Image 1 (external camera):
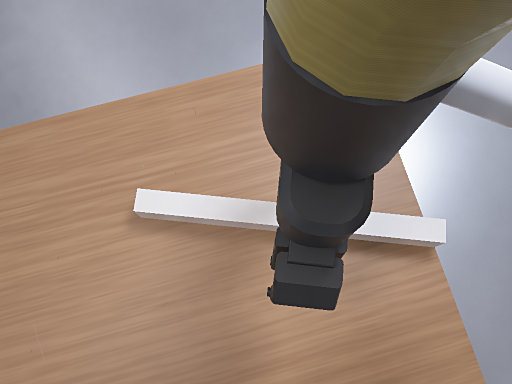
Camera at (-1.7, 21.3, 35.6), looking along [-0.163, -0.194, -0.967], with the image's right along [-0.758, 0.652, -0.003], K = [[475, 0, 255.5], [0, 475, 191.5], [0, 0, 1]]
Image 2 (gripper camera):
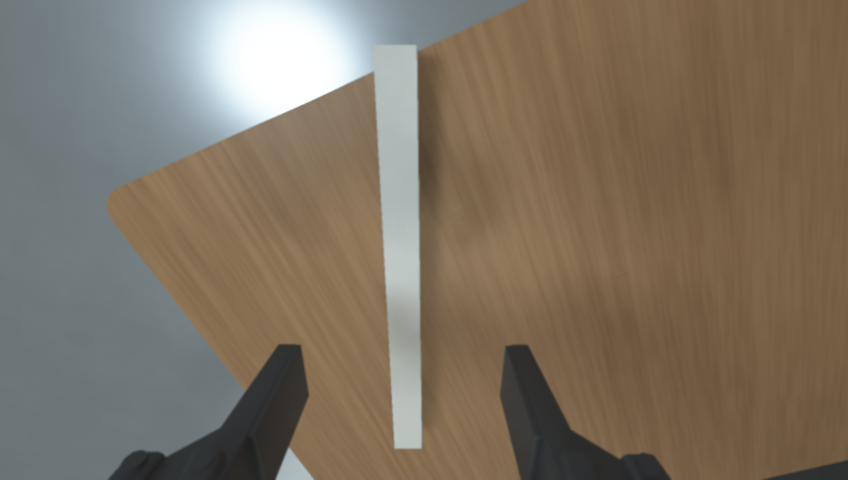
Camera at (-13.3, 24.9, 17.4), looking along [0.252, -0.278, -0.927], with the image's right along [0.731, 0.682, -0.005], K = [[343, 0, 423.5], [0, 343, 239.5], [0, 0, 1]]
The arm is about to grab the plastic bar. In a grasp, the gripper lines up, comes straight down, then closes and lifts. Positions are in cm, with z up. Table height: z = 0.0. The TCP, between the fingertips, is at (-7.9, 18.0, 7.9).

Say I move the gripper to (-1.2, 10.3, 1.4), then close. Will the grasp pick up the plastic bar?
Yes

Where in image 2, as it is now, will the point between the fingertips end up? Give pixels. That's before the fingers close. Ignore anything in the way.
(408, 421)

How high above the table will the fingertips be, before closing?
1.4 cm

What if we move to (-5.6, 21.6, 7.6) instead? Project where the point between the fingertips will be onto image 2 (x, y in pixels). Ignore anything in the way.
(523, 340)

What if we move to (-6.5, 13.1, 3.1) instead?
(367, 371)
